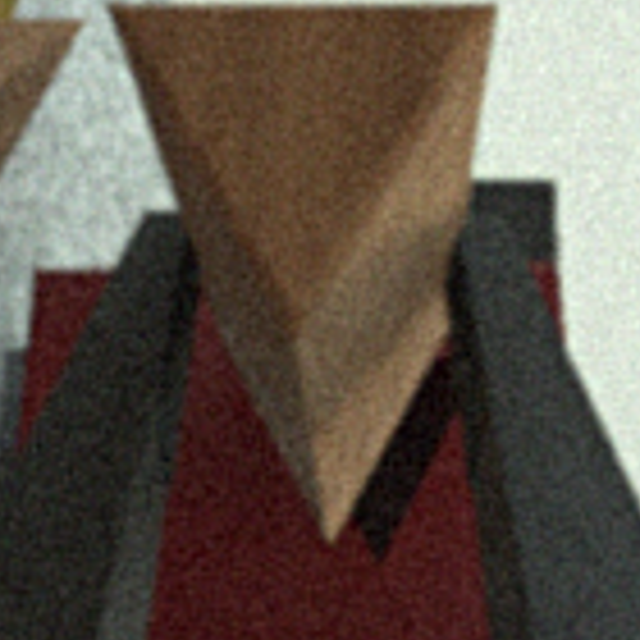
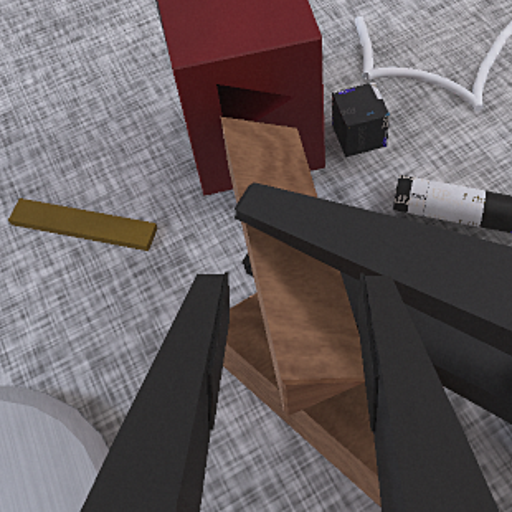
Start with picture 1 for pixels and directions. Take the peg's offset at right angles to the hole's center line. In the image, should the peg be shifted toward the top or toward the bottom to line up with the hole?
Toward the bottom
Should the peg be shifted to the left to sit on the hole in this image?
No
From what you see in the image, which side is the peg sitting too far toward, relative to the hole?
The left
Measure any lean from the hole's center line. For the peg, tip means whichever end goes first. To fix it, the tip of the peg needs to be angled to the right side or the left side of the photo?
It needs to be angled to the left side.
